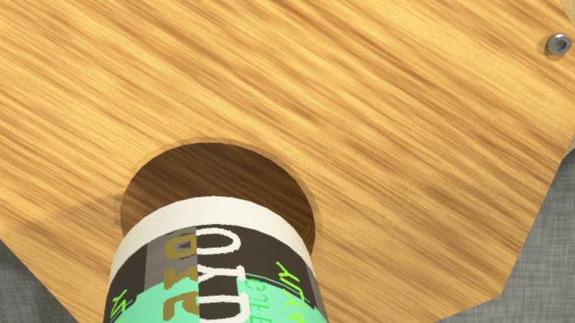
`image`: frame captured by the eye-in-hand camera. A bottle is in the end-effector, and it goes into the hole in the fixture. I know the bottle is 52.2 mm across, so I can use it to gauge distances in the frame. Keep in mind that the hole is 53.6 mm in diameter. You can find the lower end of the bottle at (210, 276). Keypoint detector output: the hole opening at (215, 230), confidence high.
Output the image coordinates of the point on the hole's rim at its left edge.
(120, 210)
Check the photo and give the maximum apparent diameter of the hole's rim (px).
197
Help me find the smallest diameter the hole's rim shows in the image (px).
160
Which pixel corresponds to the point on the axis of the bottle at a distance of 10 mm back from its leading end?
(212, 303)
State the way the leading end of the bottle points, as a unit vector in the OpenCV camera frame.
[-0.01, -0.41, 0.91]
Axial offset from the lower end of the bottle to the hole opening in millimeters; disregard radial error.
10 mm
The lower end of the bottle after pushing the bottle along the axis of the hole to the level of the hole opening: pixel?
(215, 251)
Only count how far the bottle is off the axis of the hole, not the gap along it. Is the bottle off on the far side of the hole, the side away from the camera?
Yes
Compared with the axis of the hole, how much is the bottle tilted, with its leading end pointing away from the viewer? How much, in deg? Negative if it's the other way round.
+1.4
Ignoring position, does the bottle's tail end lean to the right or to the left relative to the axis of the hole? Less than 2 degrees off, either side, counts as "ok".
right
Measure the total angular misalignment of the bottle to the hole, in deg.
9.8
